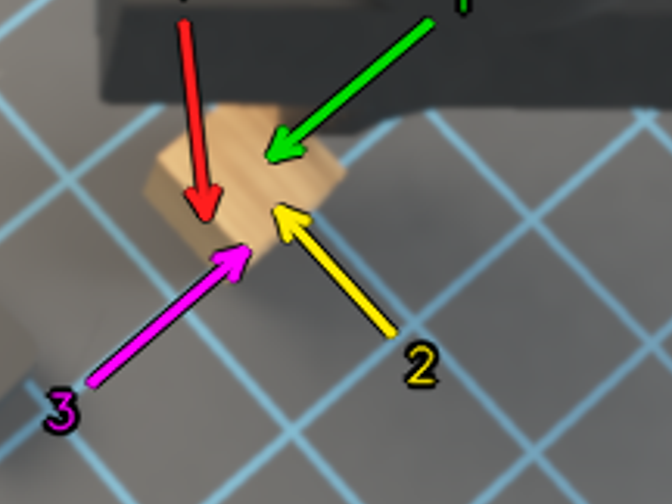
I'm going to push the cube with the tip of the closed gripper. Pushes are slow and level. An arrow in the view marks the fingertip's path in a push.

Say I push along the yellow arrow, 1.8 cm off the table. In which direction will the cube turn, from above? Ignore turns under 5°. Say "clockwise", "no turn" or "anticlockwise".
no turn
